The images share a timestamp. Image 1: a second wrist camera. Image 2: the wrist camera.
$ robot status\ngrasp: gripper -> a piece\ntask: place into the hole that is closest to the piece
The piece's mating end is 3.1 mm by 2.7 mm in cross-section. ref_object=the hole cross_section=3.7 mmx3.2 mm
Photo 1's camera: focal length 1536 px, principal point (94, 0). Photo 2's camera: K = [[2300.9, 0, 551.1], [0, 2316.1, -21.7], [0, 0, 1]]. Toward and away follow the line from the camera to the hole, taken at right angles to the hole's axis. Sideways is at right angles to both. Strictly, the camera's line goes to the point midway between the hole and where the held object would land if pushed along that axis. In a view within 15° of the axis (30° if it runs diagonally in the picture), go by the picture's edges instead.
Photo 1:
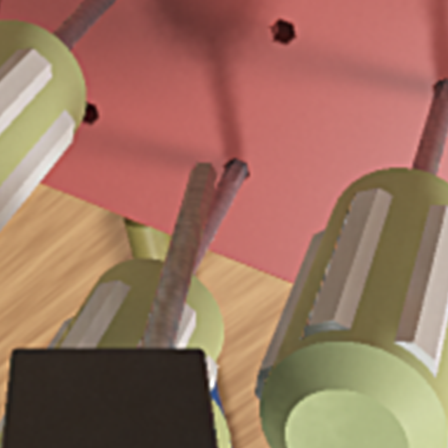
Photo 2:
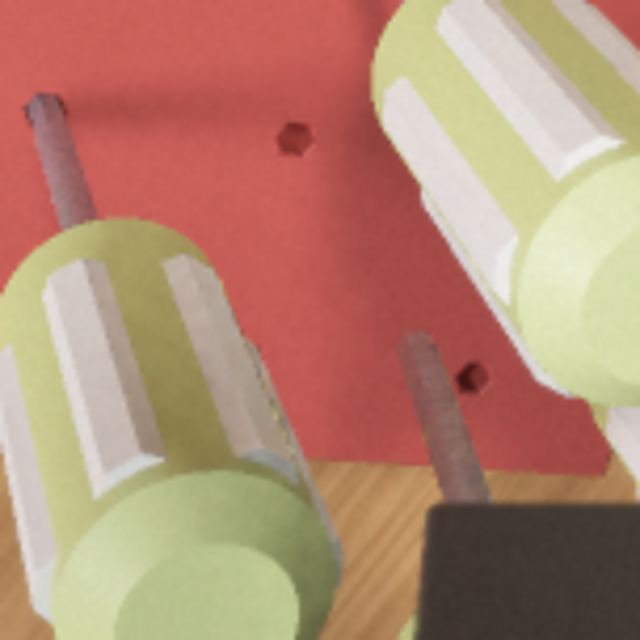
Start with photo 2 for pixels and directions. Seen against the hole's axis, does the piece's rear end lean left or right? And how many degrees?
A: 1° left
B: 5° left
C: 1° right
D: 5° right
B

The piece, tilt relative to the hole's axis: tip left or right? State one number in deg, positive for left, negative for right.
-5

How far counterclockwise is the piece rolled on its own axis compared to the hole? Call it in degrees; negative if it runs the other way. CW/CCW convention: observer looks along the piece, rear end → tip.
15

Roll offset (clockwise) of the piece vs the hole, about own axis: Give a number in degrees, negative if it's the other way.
-15

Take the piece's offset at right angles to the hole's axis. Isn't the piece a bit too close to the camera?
Yes

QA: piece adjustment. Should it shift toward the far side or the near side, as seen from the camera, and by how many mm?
Far side, 0.8 mm

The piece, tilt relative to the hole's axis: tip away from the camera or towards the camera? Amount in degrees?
6° away

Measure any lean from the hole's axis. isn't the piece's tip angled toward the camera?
no

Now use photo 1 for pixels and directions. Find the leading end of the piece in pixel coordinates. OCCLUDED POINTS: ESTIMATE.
(204, 172)

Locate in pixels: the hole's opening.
(282, 31)

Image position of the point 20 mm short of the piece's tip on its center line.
(178, 269)

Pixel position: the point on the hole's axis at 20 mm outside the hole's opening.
(250, 86)

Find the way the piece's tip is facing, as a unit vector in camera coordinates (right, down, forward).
[0.20, -0.39, 0.90]

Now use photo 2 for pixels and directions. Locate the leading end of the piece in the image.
(416, 347)

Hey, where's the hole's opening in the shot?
(296, 140)

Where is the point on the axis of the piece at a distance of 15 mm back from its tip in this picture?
(446, 436)

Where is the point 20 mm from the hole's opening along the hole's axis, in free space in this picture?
(345, 228)

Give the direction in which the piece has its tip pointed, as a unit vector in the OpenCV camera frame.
[-0.20, -0.27, 0.94]

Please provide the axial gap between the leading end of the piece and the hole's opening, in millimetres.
43.8

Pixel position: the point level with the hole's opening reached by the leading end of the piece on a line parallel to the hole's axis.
(294, 132)

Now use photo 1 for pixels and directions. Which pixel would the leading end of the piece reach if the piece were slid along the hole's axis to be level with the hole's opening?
(283, 37)

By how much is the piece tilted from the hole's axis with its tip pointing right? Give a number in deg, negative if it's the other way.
-8

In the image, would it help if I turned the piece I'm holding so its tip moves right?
Yes
